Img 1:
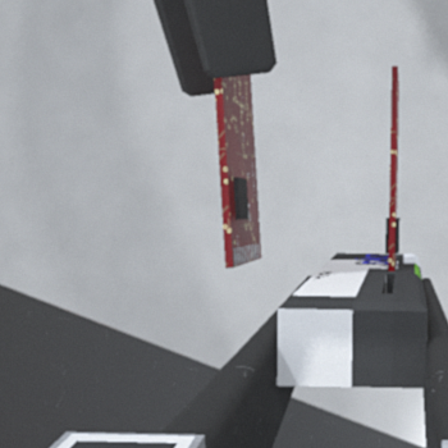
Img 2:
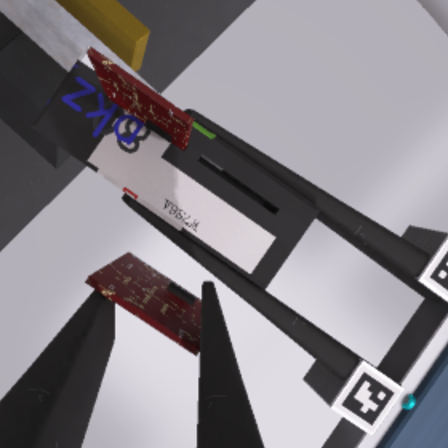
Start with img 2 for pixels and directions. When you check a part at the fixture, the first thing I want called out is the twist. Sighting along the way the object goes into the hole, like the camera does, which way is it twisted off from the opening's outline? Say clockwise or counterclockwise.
counterclockwise
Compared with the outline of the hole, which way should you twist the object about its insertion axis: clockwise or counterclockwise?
Twist it clockwise.
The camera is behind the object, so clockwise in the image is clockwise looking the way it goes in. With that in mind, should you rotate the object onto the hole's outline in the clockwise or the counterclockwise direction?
Rotate it in the clockwise direction.
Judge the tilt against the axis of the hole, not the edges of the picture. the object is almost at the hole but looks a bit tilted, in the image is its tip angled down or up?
its tip is angled up.
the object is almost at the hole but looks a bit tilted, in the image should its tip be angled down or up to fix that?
its tip should be angled down.
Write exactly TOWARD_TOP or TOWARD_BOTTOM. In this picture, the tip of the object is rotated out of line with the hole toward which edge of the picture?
TOWARD_TOP
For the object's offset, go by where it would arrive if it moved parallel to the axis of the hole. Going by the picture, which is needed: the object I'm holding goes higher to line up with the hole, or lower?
higher
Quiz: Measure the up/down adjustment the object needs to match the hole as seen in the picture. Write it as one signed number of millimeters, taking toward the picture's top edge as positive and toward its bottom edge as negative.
+26.4 mm
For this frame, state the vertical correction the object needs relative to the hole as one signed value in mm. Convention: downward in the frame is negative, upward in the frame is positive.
+26.4 mm
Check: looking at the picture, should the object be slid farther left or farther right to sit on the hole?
Farther right
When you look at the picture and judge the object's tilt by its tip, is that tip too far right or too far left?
The tip is too far right.
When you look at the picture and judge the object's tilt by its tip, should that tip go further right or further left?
The tip should go further left.
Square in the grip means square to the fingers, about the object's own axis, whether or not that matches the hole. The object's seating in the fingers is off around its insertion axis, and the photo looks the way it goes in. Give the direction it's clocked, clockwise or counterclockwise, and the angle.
clockwise, 31.6°
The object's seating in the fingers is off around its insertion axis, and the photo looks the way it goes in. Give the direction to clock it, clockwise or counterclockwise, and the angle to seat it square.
counterclockwise, 31.6°
